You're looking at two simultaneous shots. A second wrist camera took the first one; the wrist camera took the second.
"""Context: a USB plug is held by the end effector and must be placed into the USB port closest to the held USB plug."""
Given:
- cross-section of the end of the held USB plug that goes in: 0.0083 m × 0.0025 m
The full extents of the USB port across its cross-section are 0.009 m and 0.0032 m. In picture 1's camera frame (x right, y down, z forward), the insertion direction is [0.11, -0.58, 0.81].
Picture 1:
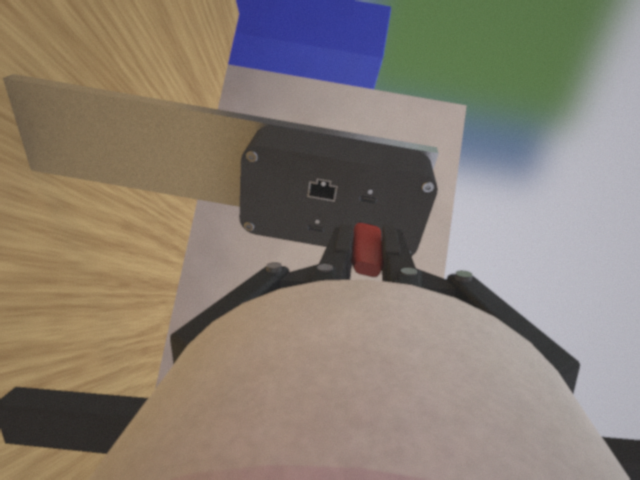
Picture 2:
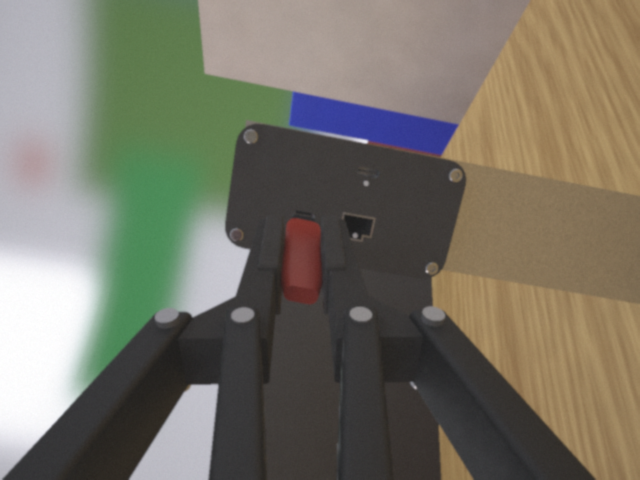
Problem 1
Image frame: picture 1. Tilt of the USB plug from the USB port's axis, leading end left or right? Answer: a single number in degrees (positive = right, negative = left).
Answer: -0.6

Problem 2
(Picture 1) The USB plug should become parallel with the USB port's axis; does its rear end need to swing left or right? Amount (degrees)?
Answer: left, 0.6°

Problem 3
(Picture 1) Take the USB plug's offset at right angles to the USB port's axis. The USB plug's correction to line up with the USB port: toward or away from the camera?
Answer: Toward

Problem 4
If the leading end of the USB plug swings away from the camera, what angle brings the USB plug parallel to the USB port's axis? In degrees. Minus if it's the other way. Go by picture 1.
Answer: -14.6

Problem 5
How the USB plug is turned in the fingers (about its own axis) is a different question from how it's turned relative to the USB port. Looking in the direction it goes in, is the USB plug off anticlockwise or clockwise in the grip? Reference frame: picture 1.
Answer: clockwise

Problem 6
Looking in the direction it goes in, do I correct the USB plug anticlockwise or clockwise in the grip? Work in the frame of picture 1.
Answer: anticlockwise
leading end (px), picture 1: (367, 225)
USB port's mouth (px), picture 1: (368, 199)
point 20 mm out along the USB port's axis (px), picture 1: (367, 222)
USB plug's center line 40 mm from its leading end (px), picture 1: (367, 261)
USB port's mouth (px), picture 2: (303, 215)
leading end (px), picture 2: (303, 219)
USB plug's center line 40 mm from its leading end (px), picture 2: (301, 280)
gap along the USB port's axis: 19.5 mm
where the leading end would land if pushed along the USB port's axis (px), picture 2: (303, 210)
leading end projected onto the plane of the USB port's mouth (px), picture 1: (367, 203)

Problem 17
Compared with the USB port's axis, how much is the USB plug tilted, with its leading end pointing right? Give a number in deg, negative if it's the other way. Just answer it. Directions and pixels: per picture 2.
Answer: +0.7
